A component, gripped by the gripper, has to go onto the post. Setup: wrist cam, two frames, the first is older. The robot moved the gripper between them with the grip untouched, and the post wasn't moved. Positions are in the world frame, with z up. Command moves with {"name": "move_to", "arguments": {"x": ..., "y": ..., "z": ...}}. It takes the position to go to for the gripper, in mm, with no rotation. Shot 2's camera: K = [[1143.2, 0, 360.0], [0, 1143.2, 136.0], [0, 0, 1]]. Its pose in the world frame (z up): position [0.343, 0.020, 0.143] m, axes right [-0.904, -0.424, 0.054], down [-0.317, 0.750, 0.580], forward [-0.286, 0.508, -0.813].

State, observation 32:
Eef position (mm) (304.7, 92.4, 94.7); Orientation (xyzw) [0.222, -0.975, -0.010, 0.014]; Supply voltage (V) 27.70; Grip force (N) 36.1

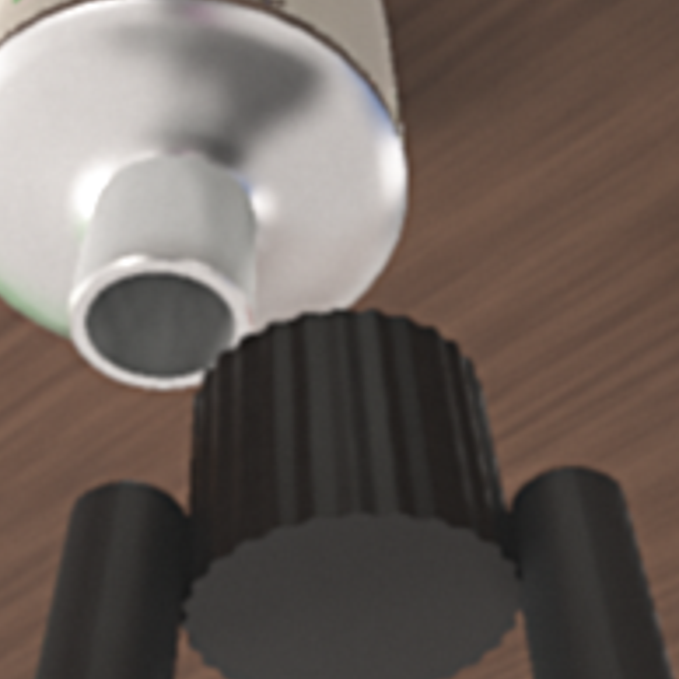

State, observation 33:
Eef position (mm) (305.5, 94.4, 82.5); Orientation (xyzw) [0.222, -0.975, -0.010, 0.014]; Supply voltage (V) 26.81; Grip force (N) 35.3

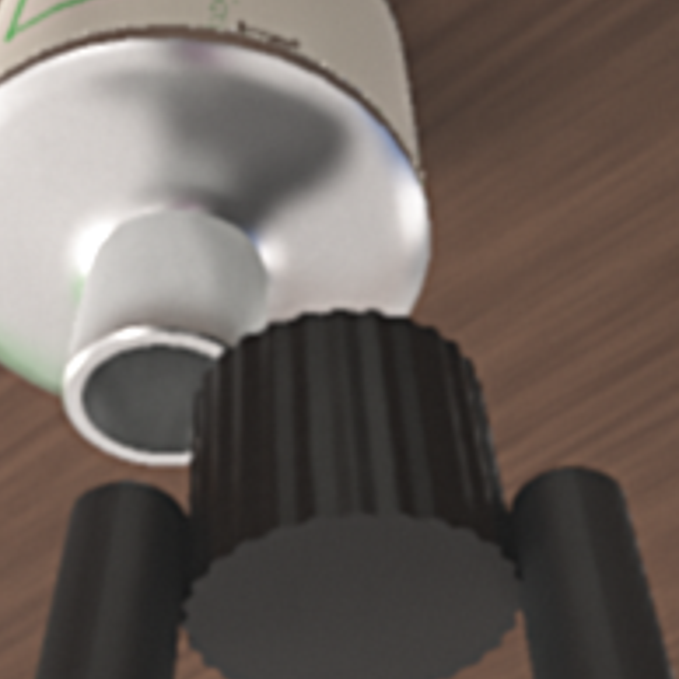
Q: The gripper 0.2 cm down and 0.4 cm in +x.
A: {"name": "move_to", "arguments": {"x": 309.5, "y": 94.4, "z": 80.5}}
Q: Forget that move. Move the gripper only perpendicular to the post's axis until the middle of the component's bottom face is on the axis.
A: {"name": "move_to", "arguments": {"x": 318.7, "y": 107.5, "z": 82.5}}
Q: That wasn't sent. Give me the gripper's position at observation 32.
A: (304.7, 92.4, 94.7)
